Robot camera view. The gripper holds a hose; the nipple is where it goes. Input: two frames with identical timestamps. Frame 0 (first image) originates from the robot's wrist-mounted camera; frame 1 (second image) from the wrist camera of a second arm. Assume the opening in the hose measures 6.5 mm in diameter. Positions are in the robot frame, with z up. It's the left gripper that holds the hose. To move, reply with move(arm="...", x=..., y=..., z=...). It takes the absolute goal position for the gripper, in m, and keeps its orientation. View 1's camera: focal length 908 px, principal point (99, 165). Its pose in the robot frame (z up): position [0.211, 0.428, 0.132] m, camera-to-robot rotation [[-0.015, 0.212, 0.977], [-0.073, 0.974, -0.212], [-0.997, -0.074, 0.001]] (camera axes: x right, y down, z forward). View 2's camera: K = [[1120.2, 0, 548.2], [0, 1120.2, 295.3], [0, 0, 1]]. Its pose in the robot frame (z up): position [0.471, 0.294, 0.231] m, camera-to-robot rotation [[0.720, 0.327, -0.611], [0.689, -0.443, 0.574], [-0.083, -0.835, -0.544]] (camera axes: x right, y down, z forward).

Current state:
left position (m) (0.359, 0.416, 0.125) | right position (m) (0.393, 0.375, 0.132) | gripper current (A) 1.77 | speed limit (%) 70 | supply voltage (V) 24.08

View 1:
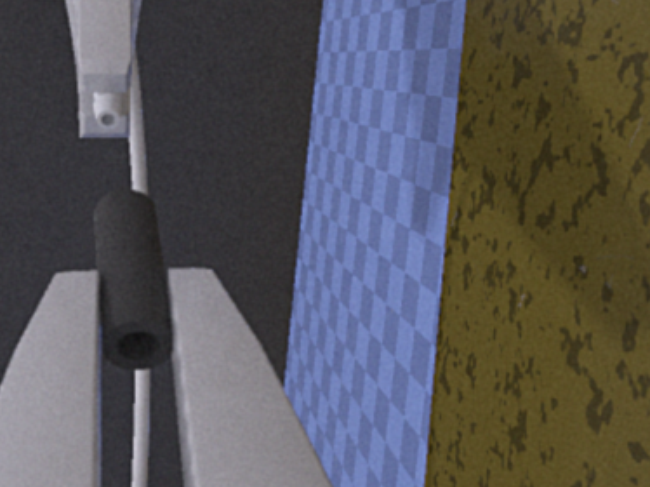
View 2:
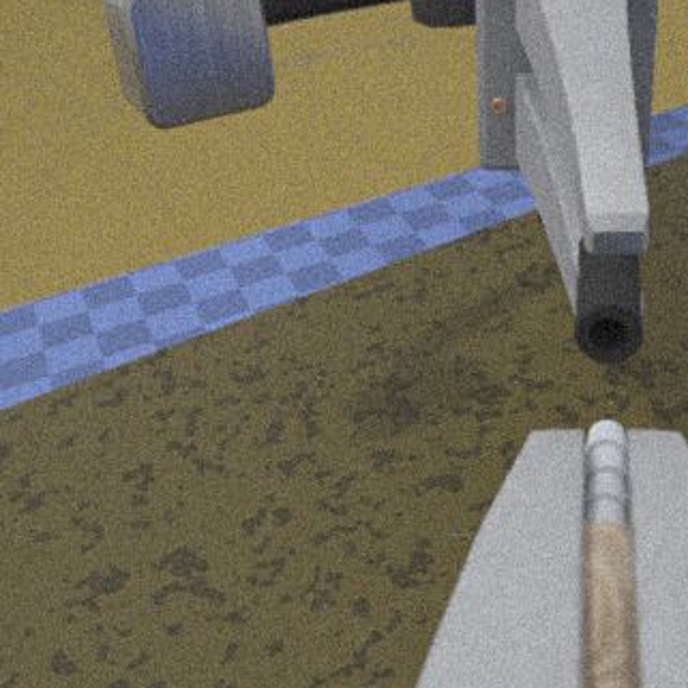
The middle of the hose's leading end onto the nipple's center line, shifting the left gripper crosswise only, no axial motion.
move(arm="left", x=0.359, y=0.416, z=0.128)

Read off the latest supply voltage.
24.08 V

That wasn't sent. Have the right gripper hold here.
move(arm="right", x=0.393, y=0.375, z=0.132)
